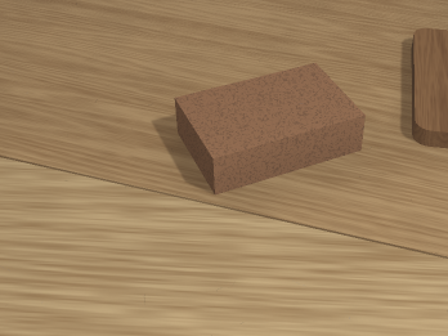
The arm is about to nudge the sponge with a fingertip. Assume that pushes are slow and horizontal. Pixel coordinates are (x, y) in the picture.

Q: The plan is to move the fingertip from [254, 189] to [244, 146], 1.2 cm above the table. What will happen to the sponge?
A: It slides, and turns clockwise by about 20° (seen from above).
